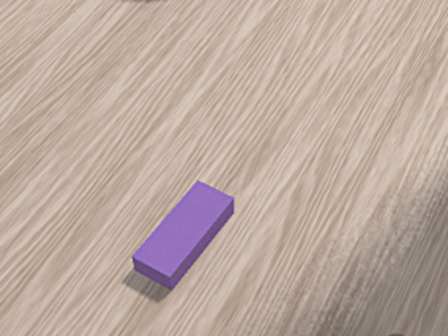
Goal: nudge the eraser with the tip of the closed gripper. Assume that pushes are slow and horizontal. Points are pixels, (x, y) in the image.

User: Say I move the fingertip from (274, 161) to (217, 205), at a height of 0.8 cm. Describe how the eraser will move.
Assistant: It slides along with almost no turn.
